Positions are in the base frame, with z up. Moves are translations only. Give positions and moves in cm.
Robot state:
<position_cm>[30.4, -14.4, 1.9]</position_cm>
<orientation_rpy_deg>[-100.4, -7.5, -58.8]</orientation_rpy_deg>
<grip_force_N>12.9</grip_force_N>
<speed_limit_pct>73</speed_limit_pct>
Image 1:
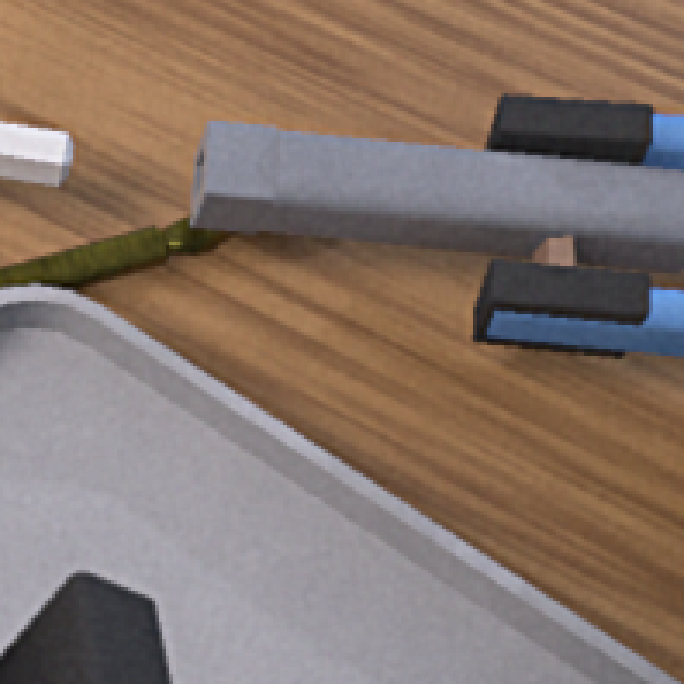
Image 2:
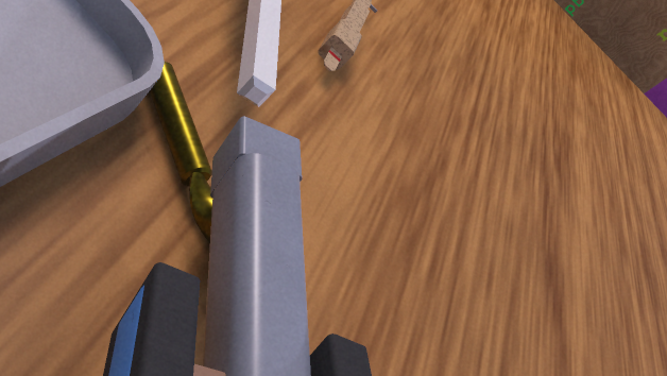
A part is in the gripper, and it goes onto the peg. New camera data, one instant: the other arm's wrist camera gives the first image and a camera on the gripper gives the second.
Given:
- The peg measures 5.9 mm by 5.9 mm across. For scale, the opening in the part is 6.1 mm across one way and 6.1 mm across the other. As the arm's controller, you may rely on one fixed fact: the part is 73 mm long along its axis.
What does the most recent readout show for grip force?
12.9 N
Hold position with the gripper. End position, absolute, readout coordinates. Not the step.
[30.4, -14.4, 1.9]
